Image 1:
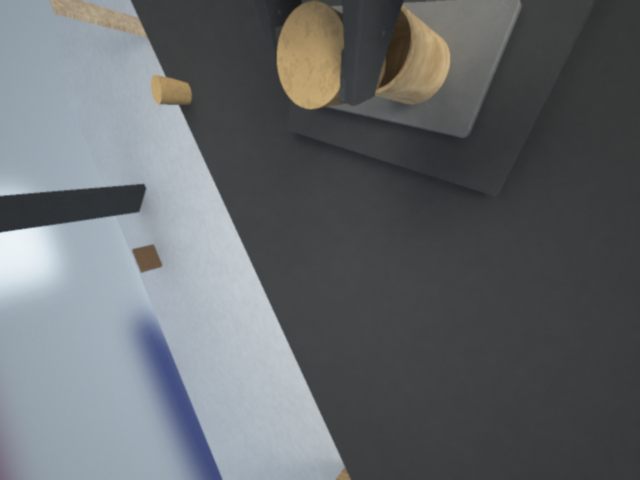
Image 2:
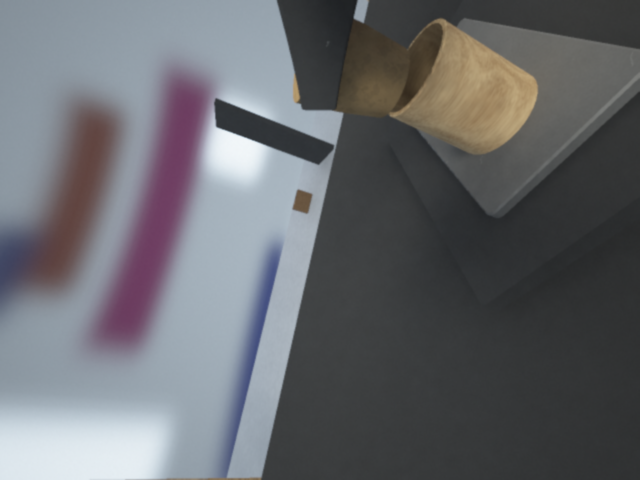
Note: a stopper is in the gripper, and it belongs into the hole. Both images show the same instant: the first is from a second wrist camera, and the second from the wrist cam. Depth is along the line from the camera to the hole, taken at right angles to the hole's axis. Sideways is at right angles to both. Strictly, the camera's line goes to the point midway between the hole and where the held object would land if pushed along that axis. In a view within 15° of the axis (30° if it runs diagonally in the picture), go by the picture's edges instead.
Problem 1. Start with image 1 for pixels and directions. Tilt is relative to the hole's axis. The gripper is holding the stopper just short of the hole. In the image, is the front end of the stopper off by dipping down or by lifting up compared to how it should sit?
up
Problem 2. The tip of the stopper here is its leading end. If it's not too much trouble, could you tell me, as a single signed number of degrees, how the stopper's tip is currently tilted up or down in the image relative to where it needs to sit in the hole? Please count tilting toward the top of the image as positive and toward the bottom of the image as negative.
+4°
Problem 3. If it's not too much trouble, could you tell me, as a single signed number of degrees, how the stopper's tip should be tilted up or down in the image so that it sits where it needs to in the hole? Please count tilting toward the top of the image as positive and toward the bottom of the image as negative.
-4°
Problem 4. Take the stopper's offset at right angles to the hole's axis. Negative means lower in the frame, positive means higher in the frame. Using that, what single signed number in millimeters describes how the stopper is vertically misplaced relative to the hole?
-7.7 mm
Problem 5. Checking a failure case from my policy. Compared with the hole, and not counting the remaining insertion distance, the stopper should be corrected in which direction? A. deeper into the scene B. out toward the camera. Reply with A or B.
B
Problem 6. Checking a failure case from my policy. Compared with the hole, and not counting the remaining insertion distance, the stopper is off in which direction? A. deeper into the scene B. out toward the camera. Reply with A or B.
A
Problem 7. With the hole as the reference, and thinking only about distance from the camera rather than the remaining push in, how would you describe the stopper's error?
Further from the camera than the target
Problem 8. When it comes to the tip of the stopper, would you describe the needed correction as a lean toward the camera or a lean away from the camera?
Toward
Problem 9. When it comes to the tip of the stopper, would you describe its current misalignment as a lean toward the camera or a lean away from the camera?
Away
